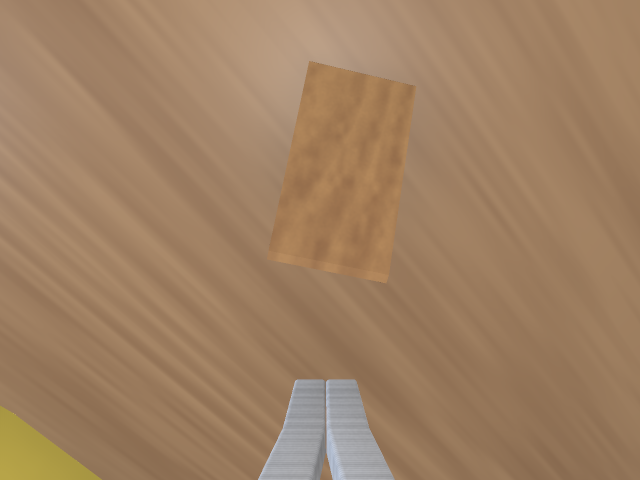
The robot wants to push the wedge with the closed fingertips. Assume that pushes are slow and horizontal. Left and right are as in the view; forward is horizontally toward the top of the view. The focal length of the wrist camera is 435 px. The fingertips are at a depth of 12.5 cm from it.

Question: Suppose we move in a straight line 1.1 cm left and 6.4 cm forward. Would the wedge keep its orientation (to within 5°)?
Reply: No.

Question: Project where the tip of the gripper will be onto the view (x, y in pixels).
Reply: (279, 175)

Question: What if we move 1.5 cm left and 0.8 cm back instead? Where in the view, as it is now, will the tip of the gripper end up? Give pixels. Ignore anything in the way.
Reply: (275, 415)
